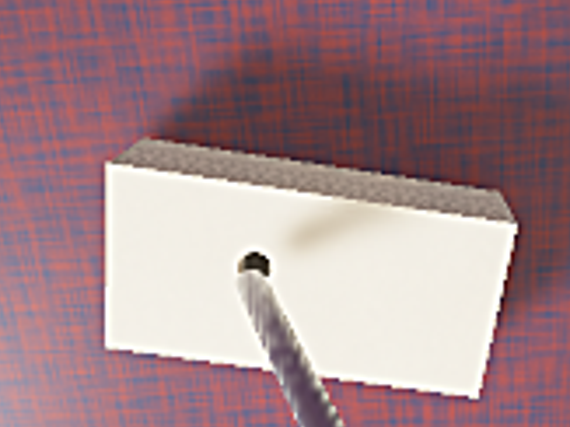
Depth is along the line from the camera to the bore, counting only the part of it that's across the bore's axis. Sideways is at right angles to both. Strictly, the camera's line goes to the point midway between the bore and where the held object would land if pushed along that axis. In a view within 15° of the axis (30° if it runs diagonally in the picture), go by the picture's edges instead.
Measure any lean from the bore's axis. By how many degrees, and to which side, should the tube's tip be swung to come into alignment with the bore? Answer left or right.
23 degrees, right
